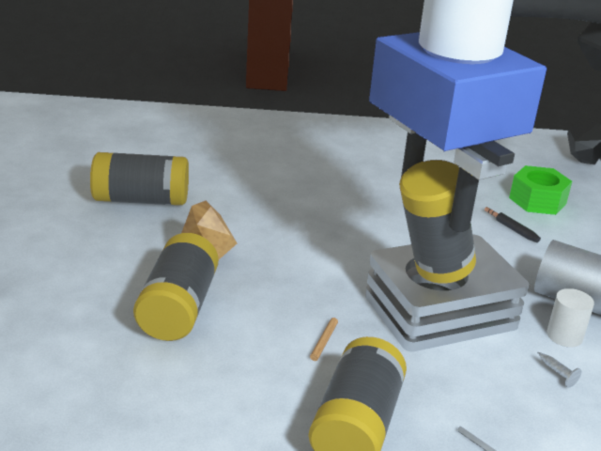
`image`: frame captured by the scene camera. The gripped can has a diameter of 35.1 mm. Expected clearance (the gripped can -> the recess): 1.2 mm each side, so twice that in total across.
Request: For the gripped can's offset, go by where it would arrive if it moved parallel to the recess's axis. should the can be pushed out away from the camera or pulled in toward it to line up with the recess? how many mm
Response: pushed out away from the camera, 2.5 mm

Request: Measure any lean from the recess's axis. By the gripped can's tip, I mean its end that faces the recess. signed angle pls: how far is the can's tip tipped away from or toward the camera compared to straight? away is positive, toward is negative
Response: +13°

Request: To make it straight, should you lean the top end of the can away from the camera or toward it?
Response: away

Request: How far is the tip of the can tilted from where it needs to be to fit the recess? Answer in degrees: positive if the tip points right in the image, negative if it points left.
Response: +14°

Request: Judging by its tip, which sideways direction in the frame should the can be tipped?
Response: Left
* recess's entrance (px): [436, 272]
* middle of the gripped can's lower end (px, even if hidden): [446, 264]
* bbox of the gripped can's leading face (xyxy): [419, 246, 472, 283]
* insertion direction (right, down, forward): [-0.07, 0.85, 0.51]
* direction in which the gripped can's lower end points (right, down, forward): [0.23, 0.74, 0.63]
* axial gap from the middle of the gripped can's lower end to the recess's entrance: 0.0085 m
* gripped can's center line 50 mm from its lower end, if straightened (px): [460, 189]
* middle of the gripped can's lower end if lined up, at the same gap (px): [438, 260]
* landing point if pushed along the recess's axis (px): [443, 276]
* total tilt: 20 degrees
